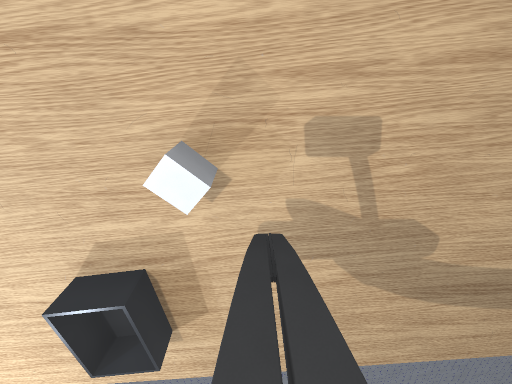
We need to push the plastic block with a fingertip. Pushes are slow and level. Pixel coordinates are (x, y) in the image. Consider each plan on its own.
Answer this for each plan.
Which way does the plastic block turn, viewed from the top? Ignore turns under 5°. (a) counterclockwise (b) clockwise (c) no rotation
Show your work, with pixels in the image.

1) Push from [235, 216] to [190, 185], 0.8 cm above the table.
Center of mass: [184, 176]
Looking along the push, its line passes 1.2 cm left of the center of mass.
Pushing on the left turns it clockwise.
Answer: b

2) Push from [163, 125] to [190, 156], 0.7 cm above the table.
Center of mass: [184, 176]
Looking along the push, its line passes 1.1 cm left of the center of mass.
Pushing on the left turns it clockwise.
Answer: b

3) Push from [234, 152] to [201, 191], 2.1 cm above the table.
Center of mass: [184, 176]
Looking along the push, its line passes 2.1 cm left of the center of mass.
Pushing on the left turns it clockwise.
Answer: b

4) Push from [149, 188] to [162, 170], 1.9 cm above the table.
Center of mass: [184, 176]
Looking along the push, its line passes 1.8 cm left of the center of mass.
Pushing on the left turns it clockwise.
Answer: b

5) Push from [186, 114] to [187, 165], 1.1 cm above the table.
Center of mass: [184, 176]
The line of the push goes through the center of mass.
The fingertip meets that side 34° from head-on, so it slides along it, and the force ends up right of the center of mass.
That turns it counterclockwise.
Answer: a

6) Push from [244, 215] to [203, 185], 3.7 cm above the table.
Center of mass: [184, 176]
Looking along the push, its line passes 1.0 cm right of the center of mass.
Pushing on the right turns it counterclockwise.
Answer: a
